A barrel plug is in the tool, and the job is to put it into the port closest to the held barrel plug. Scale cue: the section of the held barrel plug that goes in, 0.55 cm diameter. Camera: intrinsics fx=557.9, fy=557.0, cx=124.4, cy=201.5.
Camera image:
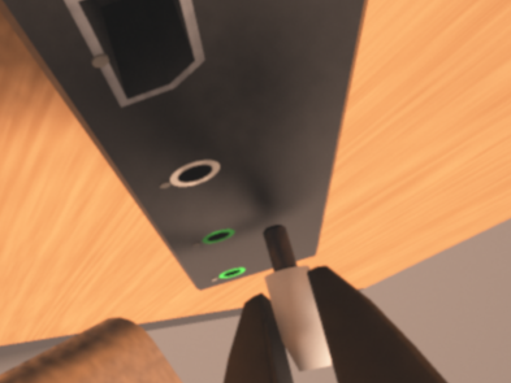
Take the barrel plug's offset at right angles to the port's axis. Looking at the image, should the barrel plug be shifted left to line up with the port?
Yes
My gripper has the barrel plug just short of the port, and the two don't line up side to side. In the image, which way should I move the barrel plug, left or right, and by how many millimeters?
Left, 13 mm
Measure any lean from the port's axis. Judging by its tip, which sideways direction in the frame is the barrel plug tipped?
Right
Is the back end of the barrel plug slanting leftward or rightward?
It slants leftward.
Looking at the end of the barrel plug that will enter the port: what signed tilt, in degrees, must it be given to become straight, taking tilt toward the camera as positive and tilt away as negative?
-4°
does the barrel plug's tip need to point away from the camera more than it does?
yes
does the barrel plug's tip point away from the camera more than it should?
no
